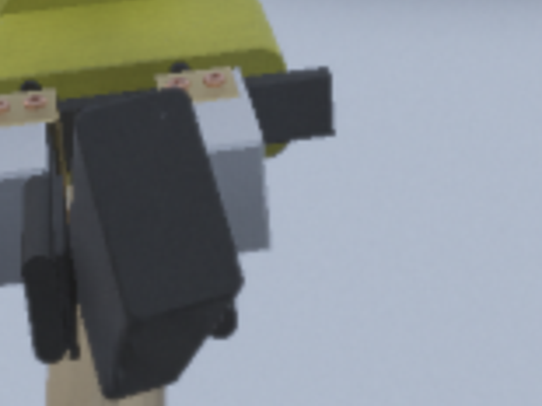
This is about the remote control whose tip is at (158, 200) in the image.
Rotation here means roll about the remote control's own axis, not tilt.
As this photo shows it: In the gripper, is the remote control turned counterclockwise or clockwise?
Counterclockwise
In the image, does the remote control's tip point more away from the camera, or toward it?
Toward
